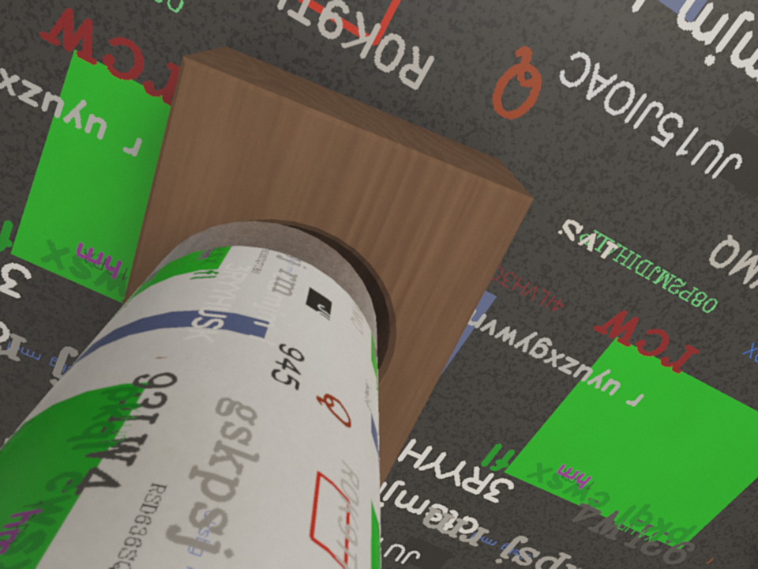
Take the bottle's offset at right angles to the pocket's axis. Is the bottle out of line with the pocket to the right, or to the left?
left
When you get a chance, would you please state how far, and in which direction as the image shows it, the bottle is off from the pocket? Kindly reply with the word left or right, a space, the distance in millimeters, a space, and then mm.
left 4.5 mm
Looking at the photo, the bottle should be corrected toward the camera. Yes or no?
No
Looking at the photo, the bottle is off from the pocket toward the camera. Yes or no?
Yes
